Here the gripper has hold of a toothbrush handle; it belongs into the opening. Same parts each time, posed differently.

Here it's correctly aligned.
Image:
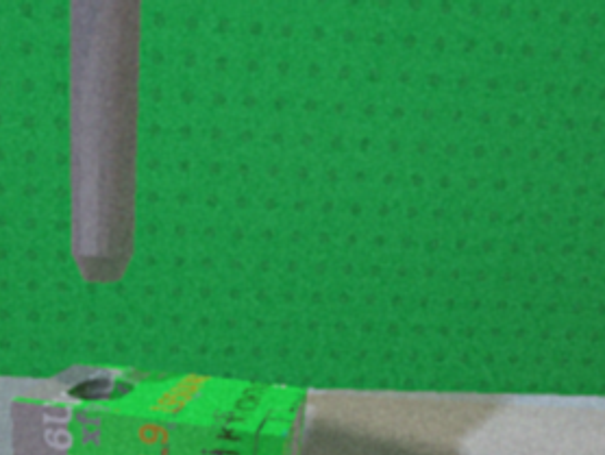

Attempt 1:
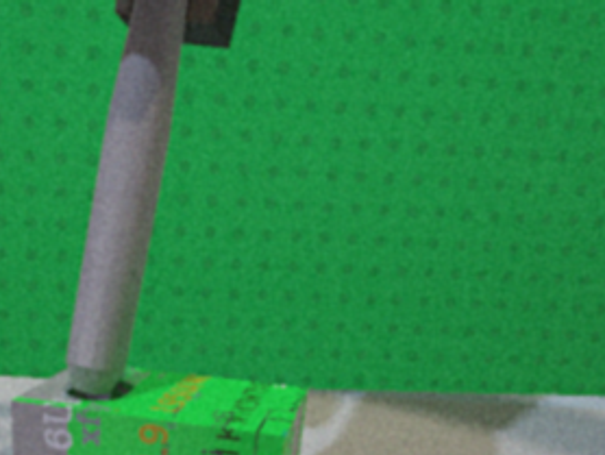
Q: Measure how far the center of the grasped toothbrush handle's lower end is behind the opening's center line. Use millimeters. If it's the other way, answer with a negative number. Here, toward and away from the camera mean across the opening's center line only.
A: -4.4

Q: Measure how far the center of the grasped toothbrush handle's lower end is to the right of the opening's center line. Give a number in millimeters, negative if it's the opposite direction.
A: -1.6

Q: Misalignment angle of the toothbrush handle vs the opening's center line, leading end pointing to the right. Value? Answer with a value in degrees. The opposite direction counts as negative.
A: -9.7
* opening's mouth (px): (101, 389)

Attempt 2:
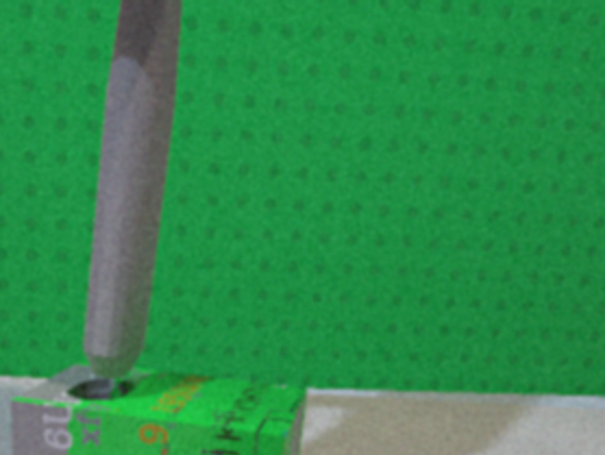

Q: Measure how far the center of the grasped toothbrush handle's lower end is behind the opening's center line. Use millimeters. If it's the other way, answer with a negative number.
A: -2.6

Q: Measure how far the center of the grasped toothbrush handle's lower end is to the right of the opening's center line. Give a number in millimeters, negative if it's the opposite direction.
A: 1.6

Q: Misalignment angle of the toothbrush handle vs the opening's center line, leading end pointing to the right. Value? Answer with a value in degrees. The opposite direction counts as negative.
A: -5.0
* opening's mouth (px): (101, 389)

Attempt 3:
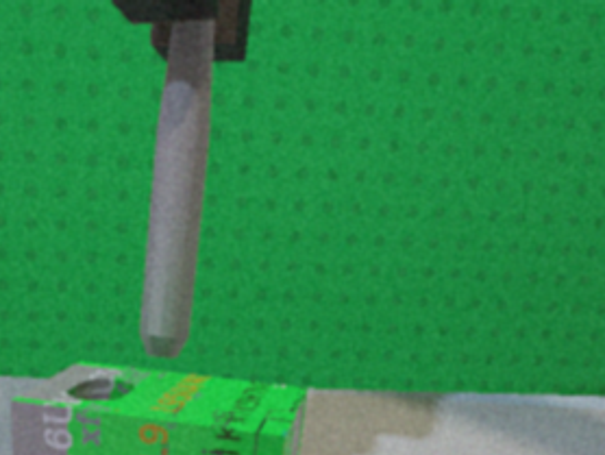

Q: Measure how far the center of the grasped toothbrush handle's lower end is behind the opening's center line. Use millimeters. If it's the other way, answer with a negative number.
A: 23.9

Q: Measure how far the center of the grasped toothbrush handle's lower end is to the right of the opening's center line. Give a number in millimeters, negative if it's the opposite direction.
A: 10.8

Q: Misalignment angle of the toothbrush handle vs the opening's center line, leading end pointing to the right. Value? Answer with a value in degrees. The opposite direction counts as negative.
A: -3.2
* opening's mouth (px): (101, 389)

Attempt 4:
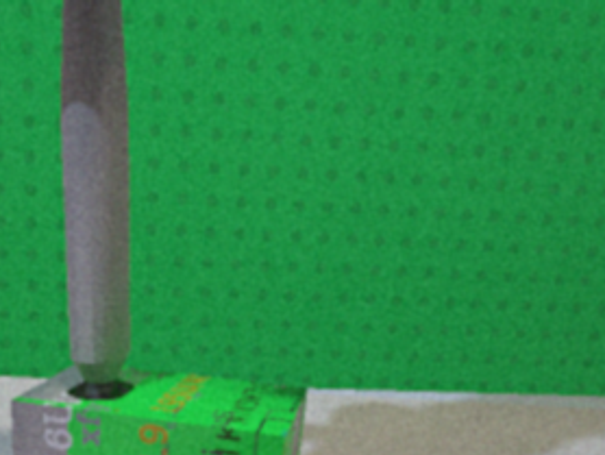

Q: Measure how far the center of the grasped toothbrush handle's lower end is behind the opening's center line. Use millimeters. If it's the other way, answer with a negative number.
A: 1.7

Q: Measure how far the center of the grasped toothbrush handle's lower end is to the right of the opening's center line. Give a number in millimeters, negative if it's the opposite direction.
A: 0.0

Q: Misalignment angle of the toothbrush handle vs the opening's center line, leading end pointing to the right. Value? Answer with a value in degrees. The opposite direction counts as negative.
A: 2.1
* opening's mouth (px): (101, 389)

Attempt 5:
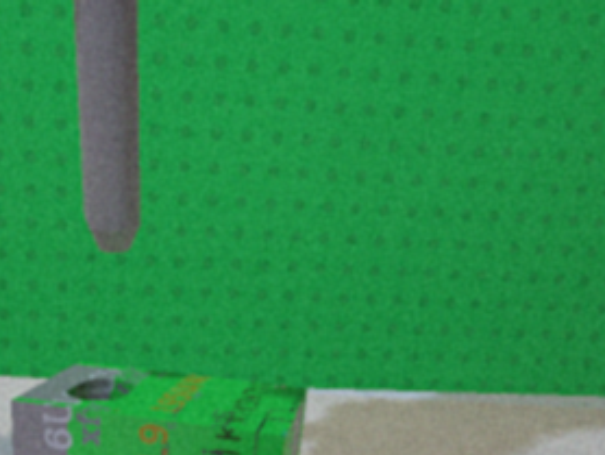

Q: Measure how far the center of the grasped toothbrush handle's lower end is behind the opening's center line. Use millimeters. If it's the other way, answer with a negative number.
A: 2.5

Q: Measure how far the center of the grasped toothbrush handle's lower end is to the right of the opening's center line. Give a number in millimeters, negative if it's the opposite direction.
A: 1.5

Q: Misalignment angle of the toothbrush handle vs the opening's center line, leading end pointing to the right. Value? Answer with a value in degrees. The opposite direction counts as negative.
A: 3.0
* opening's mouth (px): (101, 389)

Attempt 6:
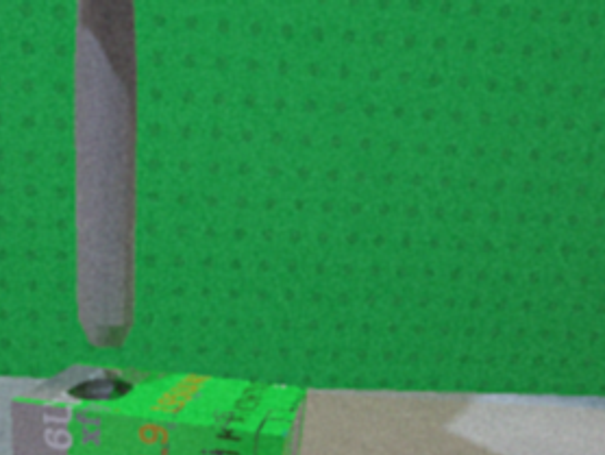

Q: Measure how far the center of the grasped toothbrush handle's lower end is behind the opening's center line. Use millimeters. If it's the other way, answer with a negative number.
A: 4.3

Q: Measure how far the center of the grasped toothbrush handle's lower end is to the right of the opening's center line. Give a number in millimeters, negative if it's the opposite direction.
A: 0.6

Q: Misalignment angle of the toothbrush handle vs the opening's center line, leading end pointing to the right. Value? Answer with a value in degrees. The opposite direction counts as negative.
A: 0.9
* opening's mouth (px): (101, 389)

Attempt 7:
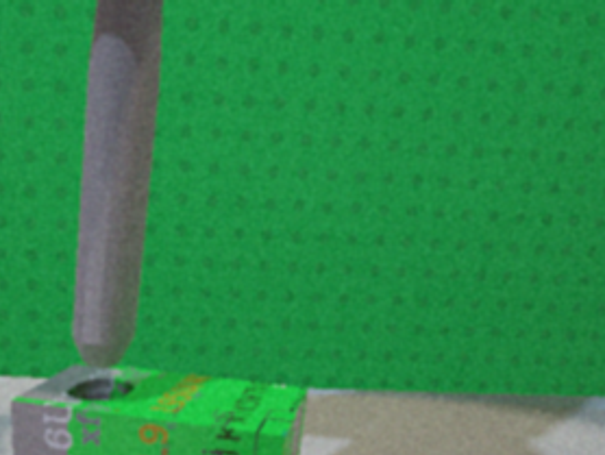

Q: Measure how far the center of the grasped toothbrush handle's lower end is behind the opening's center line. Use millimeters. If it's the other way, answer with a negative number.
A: -5.8

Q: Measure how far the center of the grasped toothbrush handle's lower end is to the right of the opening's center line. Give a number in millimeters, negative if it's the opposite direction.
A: 0.1

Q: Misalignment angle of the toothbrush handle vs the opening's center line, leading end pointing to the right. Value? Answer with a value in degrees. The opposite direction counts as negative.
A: -3.7
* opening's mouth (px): (101, 389)
